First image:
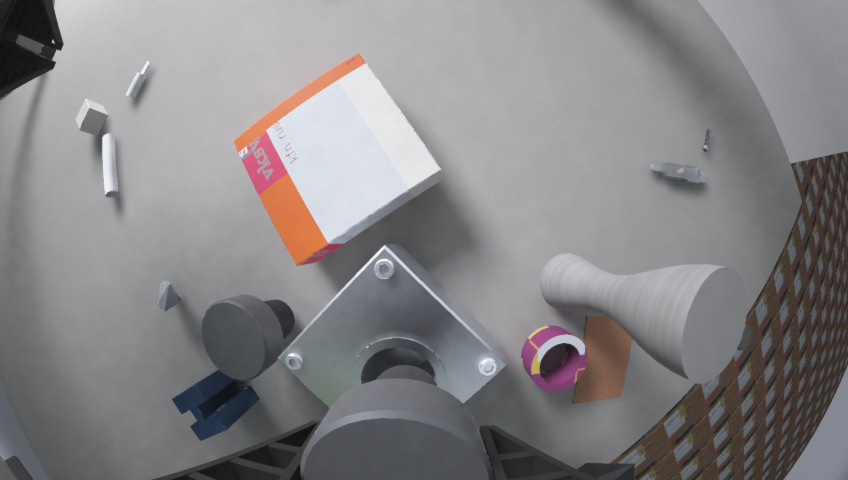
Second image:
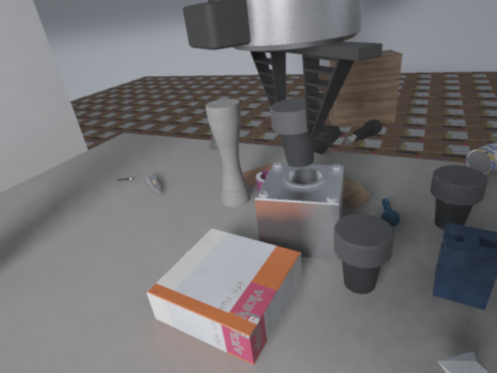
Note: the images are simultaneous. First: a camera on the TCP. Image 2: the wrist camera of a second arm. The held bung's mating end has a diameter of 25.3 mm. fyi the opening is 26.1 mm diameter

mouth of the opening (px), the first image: (398, 382)
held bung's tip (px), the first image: (405, 395)
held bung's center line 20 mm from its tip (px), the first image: (402, 427)
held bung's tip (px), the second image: (300, 161)
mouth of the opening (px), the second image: (304, 176)
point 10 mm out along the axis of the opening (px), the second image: (304, 164)
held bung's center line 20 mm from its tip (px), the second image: (297, 137)
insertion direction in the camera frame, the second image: [0.11, 0.87, 0.48]
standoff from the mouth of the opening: 11.9 mm
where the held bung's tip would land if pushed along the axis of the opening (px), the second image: (300, 174)
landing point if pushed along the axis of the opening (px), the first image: (408, 379)
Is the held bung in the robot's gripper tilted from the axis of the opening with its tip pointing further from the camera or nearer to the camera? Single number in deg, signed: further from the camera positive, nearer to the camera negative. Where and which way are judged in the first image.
+4
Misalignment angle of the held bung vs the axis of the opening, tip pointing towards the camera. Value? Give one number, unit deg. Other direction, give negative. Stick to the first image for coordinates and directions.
-4
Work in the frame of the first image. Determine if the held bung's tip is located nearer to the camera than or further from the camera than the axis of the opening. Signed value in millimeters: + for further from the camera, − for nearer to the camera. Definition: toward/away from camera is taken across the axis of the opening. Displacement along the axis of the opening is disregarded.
-1.6
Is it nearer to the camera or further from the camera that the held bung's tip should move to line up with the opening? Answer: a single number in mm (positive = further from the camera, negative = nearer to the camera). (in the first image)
+1.6
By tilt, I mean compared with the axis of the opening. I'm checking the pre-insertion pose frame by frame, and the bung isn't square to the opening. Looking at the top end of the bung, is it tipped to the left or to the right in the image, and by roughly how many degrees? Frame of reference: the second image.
To the left, about 4°
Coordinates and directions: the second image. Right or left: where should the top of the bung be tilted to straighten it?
right
